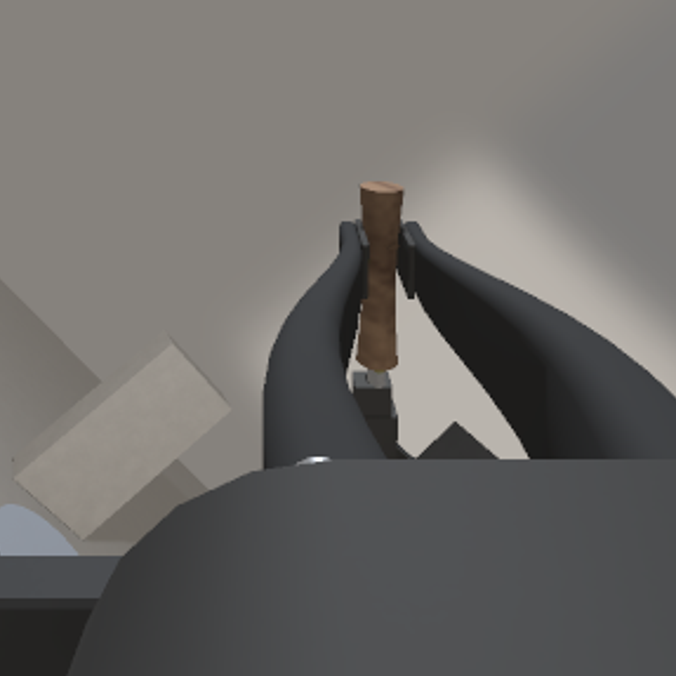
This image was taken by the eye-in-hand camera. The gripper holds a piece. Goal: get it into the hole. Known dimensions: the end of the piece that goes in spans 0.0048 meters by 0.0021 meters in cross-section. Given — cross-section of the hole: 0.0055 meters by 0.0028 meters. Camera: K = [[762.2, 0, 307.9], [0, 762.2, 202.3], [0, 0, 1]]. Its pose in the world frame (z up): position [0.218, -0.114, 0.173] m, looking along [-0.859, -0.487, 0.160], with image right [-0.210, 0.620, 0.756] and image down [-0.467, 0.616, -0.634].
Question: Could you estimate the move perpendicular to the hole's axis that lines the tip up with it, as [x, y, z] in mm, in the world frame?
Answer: [-6.9, -5.2, 2.0]
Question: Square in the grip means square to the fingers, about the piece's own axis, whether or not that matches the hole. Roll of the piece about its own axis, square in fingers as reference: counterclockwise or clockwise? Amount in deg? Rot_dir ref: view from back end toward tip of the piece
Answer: Can't tell exactly from this view: somewhere between 2.0 degrees clockwise and 55.0 degrees counterclockwise. A closer look or another angle would help.
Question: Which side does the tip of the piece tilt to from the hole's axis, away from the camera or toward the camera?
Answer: away
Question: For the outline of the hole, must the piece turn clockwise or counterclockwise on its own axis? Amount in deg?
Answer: Can't tell exactly from this view: probably between 55.0 degrees clockwise and 2.0 degrees counterclockwise. I'd look again from closer, or from another side.
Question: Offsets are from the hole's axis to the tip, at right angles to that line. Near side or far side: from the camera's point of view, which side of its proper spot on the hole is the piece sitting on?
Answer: Near side
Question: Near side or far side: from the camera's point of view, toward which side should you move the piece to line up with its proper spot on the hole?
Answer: Far side
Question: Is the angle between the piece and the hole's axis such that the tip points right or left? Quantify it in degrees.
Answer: left, 0.7 degrees
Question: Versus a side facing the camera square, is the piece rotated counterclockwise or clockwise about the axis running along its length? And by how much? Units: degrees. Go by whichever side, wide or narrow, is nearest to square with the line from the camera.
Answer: Can't tell exactly from this view: probably between 0.0 degrees and 56.0 degrees counterclockwise. I'd look again from closer, or from another side.
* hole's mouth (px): [371, 378]
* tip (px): [376, 384]
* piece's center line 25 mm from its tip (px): [378, 289]
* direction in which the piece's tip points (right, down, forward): [0.00, 0.97, 0.25]
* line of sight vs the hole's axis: 68.7 degrees
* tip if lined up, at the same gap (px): [372, 371]
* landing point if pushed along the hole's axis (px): [375, 392]
